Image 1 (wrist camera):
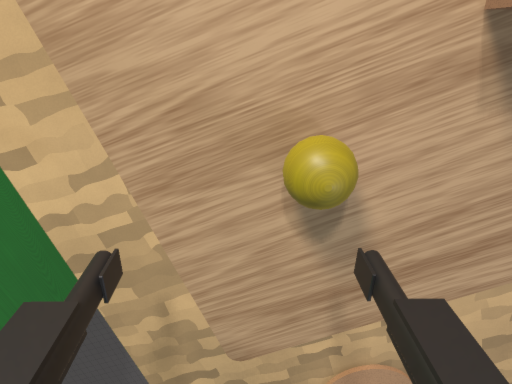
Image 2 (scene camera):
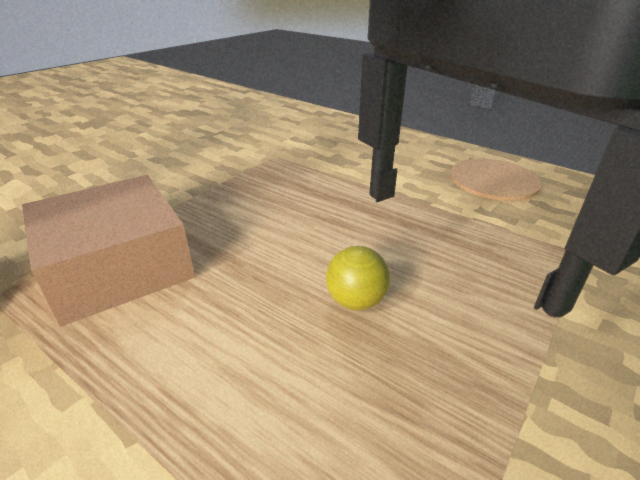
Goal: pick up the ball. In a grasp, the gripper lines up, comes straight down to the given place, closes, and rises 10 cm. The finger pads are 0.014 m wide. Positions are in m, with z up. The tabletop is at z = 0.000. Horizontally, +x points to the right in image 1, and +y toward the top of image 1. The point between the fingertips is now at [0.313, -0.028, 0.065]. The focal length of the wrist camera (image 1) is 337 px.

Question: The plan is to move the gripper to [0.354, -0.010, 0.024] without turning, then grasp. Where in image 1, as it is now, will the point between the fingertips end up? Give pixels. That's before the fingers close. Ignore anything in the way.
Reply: [313, 187]

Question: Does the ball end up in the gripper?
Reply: Yes.

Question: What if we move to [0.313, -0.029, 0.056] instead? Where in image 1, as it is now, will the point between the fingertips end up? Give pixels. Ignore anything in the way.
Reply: [240, 252]
